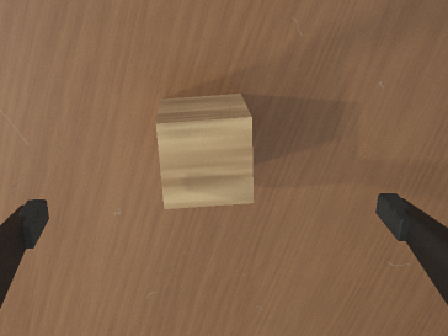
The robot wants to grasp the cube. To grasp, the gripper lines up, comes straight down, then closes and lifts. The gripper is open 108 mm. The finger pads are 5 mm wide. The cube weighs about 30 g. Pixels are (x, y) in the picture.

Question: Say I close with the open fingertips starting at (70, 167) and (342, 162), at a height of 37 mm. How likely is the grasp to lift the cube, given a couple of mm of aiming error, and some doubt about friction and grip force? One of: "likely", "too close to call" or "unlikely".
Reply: too close to call
